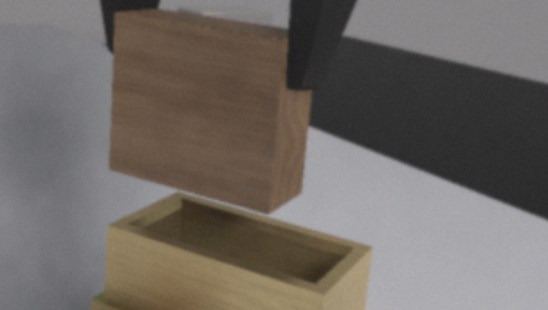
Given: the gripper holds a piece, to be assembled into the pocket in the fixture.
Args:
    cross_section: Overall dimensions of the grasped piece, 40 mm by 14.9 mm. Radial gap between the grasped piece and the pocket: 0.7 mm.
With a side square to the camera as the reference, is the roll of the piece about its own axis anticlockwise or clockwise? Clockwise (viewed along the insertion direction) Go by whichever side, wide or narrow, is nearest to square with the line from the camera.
clockwise
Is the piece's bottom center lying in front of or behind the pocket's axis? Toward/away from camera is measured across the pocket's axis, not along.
behind
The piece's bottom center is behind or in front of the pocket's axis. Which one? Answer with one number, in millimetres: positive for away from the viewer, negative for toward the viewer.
5.9
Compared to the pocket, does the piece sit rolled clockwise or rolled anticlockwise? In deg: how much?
0.0°
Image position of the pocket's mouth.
[240, 235]
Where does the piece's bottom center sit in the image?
[204, 181]
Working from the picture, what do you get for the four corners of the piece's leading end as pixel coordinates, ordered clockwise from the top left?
[108, 170], [151, 154], [301, 193], [268, 215]
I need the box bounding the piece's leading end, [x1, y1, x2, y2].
[108, 154, 301, 215]
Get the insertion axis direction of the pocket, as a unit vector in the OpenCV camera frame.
[-0.09, 0.98, 0.19]
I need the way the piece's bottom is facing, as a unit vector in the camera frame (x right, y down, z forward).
[-0.09, 0.98, 0.19]
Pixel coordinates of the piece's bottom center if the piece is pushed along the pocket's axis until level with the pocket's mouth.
[201, 222]
